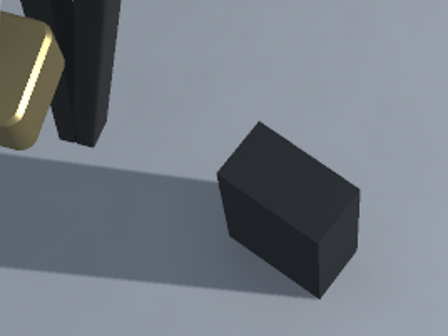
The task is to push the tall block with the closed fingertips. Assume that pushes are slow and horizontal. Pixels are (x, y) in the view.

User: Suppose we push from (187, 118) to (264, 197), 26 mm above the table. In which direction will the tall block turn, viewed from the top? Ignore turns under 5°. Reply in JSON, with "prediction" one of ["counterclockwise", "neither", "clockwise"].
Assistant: {"prediction": "neither"}
